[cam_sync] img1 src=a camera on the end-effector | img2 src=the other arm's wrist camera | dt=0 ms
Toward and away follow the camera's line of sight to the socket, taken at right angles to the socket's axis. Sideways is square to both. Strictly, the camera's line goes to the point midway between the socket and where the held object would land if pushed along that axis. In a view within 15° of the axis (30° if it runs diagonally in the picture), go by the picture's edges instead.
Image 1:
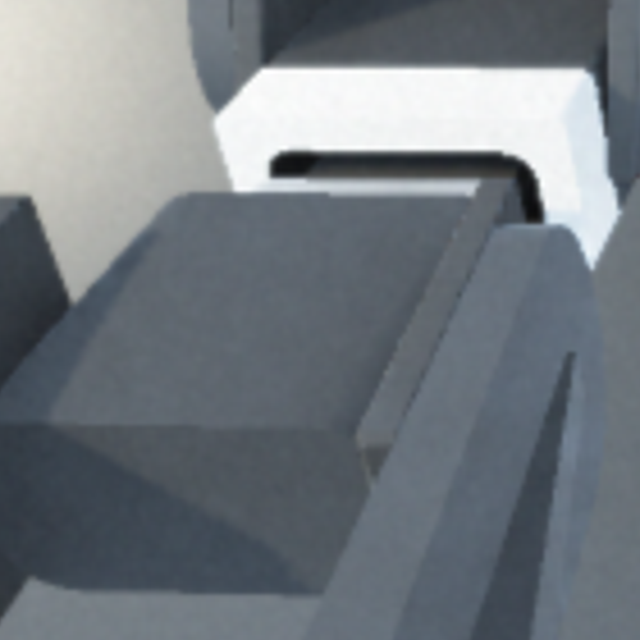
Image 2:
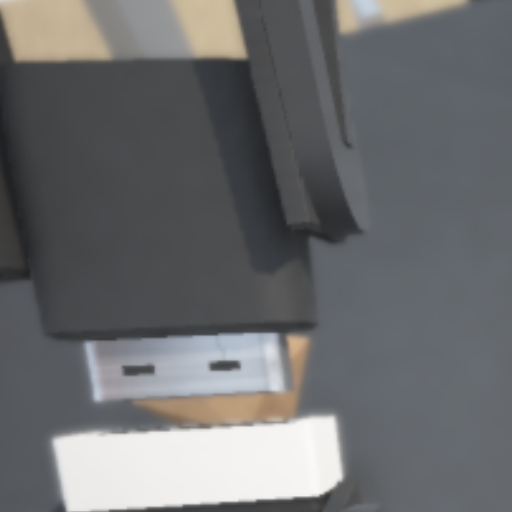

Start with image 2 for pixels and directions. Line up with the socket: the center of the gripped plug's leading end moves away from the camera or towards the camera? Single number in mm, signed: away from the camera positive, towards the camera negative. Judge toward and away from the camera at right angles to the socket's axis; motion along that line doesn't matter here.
-0.1
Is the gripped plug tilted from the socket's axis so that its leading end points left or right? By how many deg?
0°
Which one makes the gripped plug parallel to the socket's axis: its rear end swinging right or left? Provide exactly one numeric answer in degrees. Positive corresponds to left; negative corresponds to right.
0
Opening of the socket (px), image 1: [407, 196]
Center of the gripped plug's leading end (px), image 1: [392, 221]
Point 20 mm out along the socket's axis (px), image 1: [290, 365]
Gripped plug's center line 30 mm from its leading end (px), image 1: [193, 509]
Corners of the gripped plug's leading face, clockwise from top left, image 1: [246, 176], [516, 180], [534, 264], [273, 260]
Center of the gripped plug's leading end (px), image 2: [198, 396]
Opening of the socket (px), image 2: [202, 426]
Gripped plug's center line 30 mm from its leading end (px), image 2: [148, 80]
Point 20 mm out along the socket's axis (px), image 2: [170, 223]
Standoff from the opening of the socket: 3.1 mm
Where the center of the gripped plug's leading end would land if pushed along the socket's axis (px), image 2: [203, 426]
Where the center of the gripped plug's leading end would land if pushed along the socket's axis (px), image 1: [408, 198]
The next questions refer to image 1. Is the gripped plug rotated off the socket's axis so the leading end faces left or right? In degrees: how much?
0°
